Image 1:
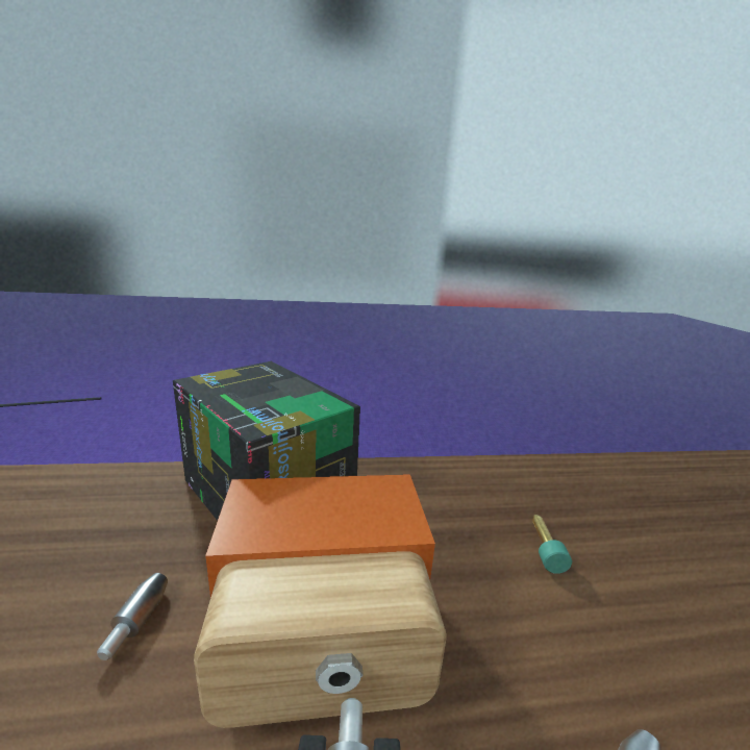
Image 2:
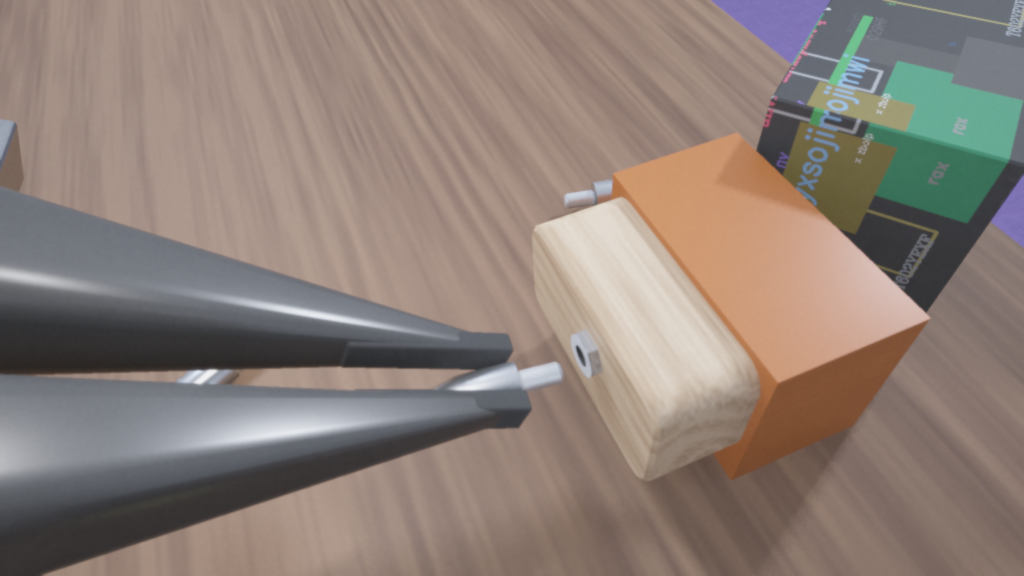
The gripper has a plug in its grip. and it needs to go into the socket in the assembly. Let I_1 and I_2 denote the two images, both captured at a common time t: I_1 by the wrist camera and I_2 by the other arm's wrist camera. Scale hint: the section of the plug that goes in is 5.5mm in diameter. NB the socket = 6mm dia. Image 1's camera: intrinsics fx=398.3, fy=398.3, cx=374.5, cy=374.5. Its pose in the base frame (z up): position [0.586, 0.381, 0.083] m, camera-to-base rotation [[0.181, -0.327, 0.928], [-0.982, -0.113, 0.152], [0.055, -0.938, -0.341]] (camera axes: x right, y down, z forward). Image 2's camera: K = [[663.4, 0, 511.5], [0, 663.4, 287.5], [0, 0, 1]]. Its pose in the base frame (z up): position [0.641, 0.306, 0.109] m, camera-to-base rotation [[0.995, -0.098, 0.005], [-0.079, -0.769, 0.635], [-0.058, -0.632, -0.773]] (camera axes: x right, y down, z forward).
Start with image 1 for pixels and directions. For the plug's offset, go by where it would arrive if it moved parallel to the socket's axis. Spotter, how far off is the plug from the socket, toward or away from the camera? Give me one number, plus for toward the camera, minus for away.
+1.0 mm
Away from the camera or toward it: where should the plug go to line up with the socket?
Away from it
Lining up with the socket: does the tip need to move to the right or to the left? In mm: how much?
2.9 mm left
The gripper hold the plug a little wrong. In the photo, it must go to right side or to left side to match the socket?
Left side
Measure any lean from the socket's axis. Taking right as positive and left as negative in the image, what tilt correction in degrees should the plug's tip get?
-7.6°
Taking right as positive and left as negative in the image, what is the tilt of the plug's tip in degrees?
7.6°
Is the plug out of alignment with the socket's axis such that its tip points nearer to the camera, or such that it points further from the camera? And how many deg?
1.1° further
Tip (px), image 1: [352, 702]
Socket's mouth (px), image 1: [339, 679]
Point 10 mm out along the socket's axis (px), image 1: [341, 721]
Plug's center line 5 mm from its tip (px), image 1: [350, 725]
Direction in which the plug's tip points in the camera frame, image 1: [0.00, -0.33, 0.94]
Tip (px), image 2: [561, 371]
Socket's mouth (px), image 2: [581, 355]
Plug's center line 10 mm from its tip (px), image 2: [522, 381]
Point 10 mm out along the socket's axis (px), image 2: [544, 370]
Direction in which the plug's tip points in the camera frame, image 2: [0.97, -0.23, 0.12]
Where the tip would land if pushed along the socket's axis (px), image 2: [586, 362]
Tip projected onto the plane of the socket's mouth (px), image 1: [350, 675]
